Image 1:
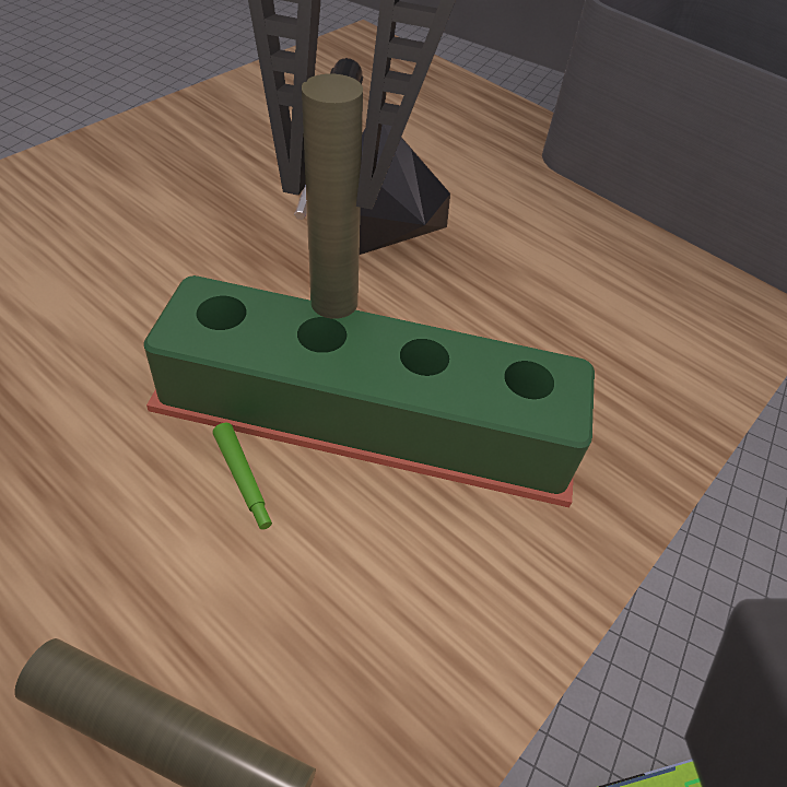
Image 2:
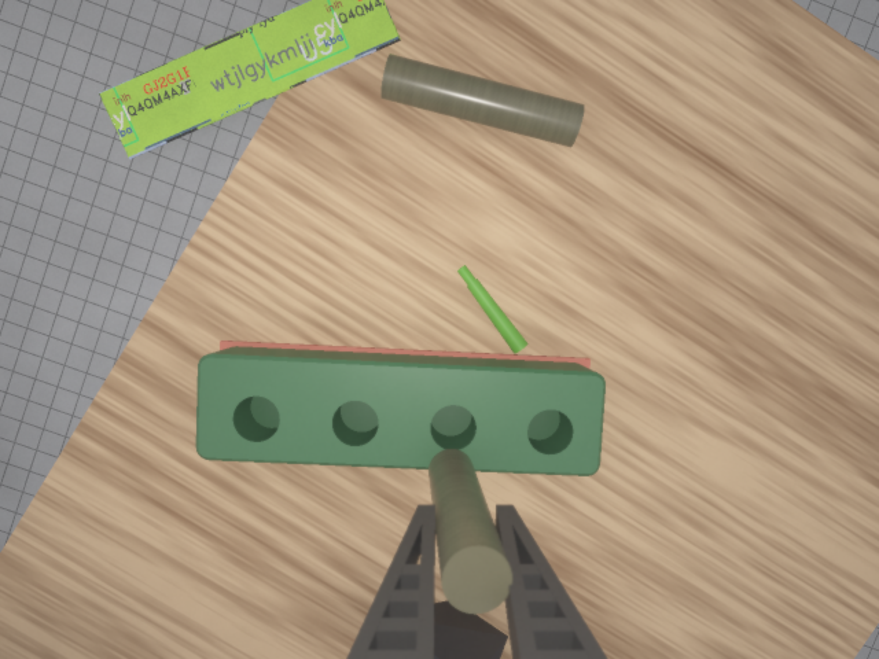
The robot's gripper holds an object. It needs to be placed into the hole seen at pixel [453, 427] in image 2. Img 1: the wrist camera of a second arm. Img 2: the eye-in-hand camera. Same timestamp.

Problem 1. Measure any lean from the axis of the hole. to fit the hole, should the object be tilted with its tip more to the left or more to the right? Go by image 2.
right

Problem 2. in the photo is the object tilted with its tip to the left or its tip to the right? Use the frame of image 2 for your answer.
left

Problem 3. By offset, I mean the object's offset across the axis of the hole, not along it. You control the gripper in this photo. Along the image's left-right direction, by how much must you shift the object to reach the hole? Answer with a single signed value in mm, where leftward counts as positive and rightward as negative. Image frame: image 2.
-3.1 mm

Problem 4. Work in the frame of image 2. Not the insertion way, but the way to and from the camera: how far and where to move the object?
14.0 mm closer to the camera

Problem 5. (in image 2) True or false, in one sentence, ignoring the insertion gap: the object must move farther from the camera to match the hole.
False, it must not move farther from the camera.
